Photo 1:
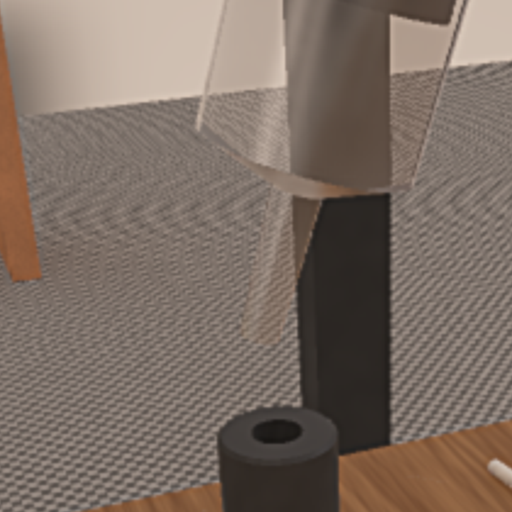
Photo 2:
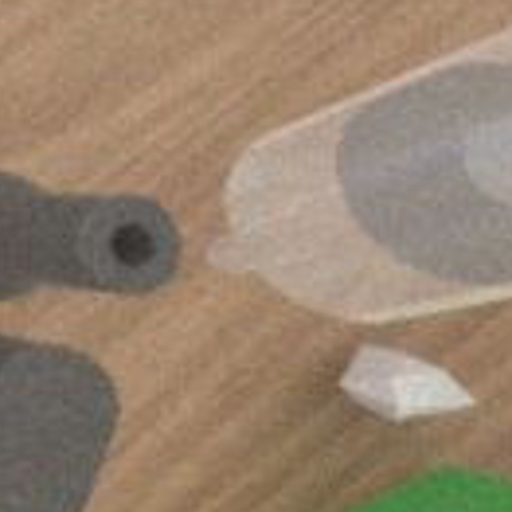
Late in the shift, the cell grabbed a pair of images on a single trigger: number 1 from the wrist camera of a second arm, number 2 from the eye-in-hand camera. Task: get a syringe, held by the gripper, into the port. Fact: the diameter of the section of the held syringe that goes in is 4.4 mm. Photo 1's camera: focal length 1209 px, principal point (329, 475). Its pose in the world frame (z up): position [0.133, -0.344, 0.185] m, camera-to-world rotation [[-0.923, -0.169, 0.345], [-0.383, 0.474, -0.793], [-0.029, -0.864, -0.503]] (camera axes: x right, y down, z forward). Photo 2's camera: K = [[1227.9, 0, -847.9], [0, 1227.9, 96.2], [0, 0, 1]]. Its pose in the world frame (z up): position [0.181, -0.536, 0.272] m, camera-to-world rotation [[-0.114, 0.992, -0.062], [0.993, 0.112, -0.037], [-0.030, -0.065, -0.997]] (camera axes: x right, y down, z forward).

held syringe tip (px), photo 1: (258, 336)
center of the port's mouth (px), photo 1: (276, 431)
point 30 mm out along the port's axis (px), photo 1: (257, 98)
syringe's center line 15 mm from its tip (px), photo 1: (302, 167)
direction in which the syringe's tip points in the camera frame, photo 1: [-0.26, 0.87, 0.42]
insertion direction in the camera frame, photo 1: [0.03, 0.86, 0.50]
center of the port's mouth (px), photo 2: (132, 245)
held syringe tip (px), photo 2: (227, 255)
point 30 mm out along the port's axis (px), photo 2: (400, 264)
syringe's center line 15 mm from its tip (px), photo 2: (333, 222)
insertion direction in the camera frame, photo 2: [0.03, 0.07, 1.00]
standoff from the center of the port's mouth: 10 mm
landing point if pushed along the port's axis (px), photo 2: (149, 250)
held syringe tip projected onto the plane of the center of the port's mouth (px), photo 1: (265, 440)
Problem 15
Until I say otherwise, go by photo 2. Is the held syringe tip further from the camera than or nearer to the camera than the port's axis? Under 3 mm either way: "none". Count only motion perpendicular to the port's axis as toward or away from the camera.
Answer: none
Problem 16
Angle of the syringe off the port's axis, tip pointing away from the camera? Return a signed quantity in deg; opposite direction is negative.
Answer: 9.8
